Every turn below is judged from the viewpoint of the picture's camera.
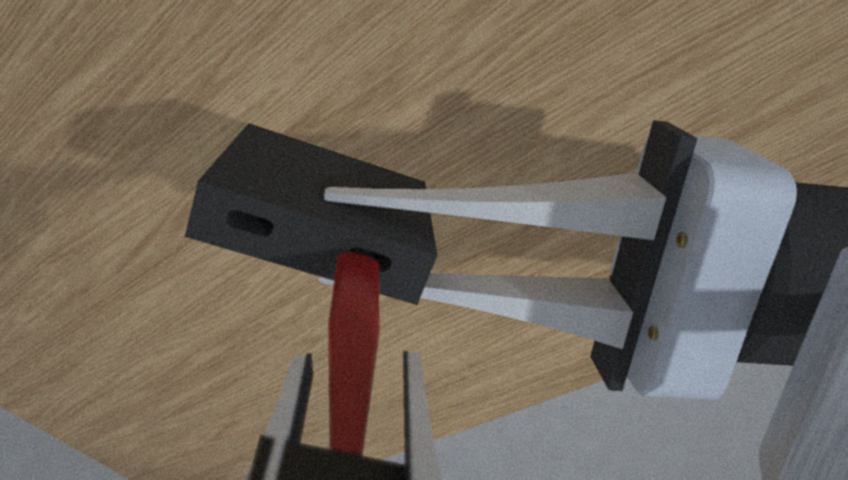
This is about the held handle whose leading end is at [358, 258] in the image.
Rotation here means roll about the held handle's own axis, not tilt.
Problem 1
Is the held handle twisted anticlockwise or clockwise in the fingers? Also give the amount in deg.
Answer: 18° clockwise

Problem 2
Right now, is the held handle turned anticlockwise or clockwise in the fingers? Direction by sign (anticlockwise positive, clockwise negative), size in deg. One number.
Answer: -18
